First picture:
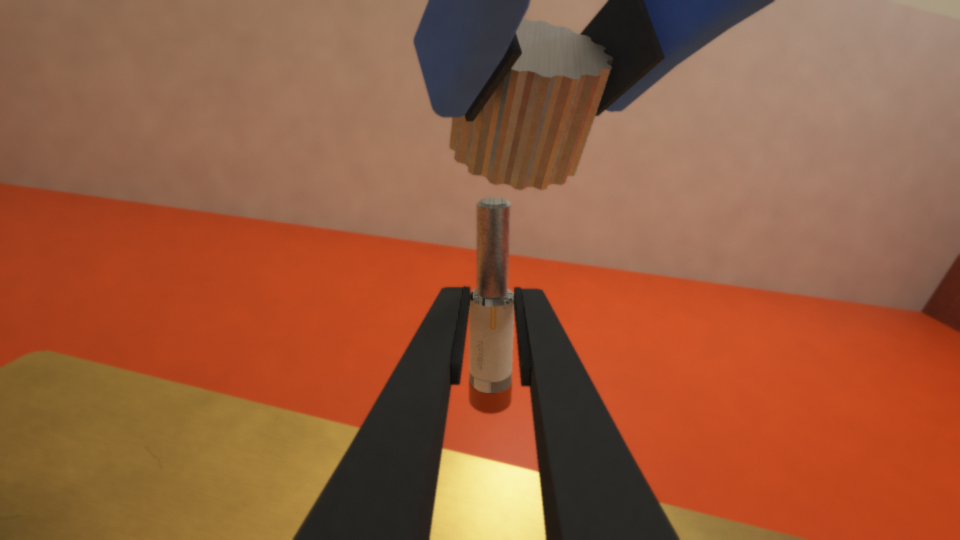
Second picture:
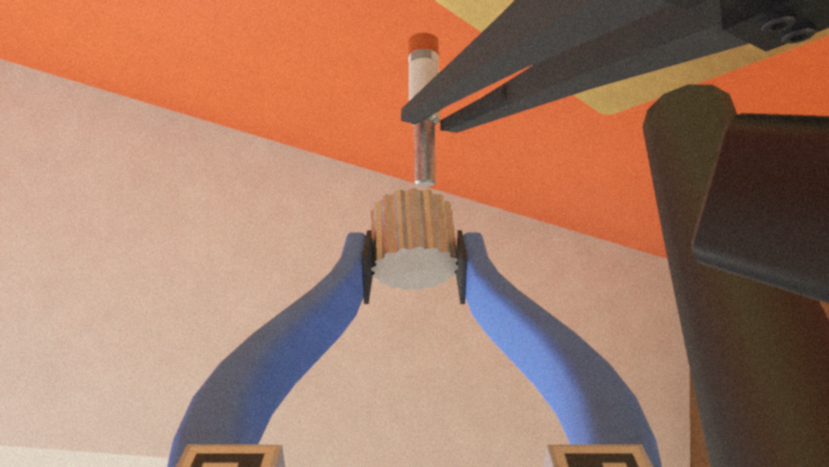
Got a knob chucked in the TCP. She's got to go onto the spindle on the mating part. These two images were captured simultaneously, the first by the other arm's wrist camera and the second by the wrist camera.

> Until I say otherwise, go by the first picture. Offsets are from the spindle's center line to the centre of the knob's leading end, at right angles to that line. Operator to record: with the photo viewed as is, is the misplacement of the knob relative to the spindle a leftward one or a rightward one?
Rightward
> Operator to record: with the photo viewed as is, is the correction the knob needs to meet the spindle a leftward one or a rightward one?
Leftward
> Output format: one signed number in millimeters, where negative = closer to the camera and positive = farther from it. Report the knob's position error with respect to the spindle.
3.0
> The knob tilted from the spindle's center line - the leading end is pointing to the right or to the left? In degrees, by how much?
9° left
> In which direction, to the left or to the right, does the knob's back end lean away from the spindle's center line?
Right
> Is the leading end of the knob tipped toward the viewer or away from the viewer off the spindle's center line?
Away
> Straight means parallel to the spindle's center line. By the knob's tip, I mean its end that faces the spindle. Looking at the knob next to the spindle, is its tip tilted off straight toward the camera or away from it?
Its tip is tilted off away from the camera.
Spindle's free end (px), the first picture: (493, 200)
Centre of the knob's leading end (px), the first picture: (514, 151)
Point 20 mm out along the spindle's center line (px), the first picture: (495, 112)
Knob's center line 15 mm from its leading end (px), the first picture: (527, 88)
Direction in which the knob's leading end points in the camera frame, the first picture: [-0.14, 0.70, 0.70]
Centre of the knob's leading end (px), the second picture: (411, 213)
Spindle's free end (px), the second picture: (425, 184)
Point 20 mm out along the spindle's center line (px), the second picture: (426, 237)
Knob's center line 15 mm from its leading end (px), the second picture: (413, 248)
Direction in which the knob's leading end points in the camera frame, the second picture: [-0.06, -0.83, 0.55]
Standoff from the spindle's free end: 11.1 mm
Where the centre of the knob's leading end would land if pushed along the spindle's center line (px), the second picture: (410, 184)
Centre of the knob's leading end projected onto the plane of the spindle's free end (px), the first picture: (512, 197)
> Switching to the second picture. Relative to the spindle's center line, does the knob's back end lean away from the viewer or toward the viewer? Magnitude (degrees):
23° toward
